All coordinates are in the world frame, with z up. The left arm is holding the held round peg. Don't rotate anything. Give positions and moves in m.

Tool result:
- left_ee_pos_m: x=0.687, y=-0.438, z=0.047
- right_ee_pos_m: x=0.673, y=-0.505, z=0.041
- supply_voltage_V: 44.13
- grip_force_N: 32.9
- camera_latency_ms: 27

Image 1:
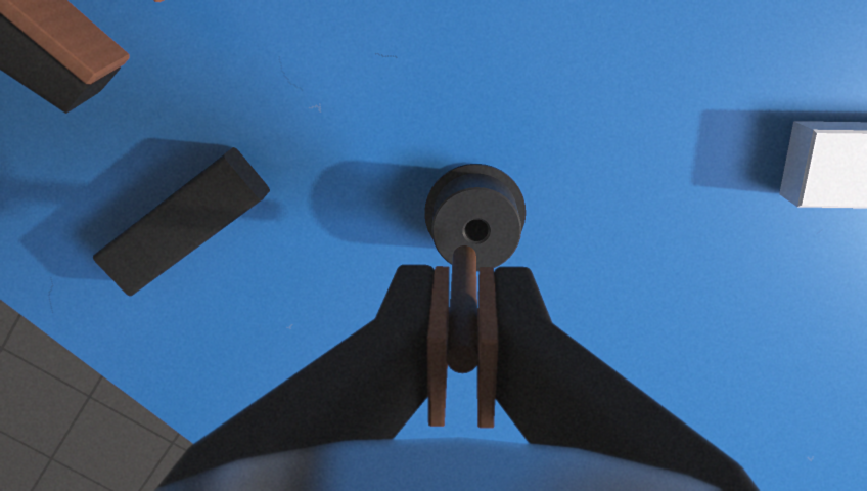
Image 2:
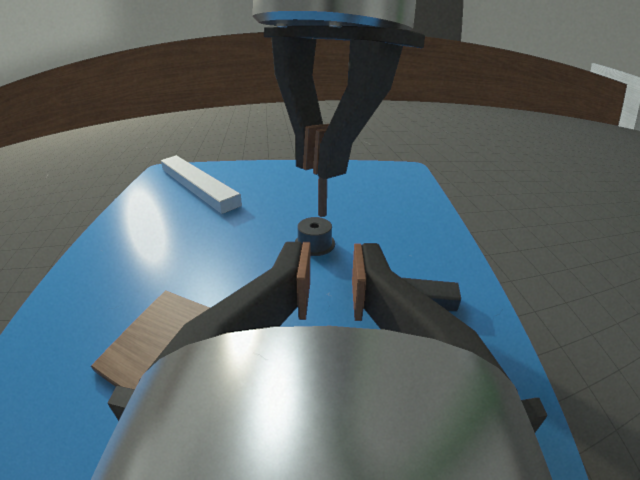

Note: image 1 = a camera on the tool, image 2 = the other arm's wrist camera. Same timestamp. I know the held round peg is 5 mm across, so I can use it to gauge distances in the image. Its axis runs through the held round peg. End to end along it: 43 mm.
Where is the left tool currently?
x=0.687, y=-0.438, z=0.047
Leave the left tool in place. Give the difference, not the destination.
x=0.000, y=0.000, z=0.000
